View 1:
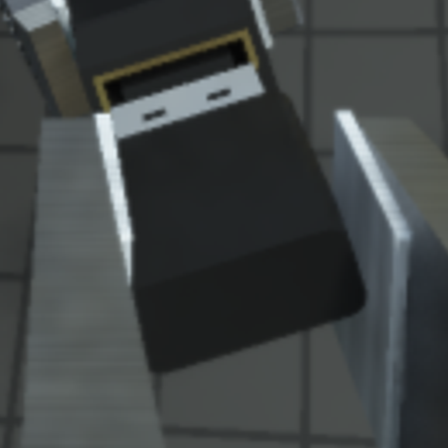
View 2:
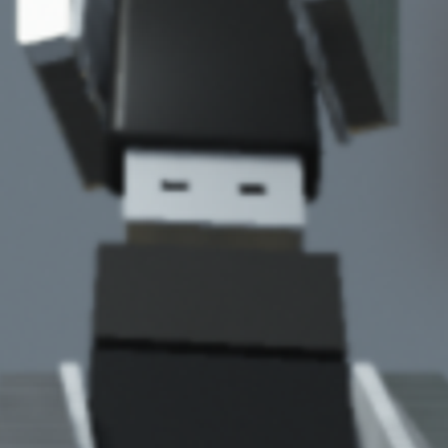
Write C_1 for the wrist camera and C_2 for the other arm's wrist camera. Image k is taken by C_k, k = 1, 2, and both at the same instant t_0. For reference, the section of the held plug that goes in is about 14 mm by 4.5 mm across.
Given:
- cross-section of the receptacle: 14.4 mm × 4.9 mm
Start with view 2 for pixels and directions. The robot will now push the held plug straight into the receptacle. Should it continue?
Yes. It's lined up and straight, so guide it straight in.

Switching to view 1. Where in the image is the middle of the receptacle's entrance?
[179, 81]

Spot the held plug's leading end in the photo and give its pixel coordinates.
[187, 106]

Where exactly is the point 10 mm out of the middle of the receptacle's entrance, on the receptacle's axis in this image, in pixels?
[192, 128]

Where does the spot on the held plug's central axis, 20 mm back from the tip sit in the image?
[219, 213]

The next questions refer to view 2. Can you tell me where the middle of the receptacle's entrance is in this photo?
[215, 289]

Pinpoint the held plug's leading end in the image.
[213, 245]

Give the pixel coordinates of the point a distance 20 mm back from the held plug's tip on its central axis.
[210, 92]

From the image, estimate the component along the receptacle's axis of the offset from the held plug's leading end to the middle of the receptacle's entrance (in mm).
5.2 mm

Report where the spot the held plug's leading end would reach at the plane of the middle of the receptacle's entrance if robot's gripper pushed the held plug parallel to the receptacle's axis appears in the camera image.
[213, 290]

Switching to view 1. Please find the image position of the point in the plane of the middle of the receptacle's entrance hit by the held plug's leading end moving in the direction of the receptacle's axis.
[180, 82]
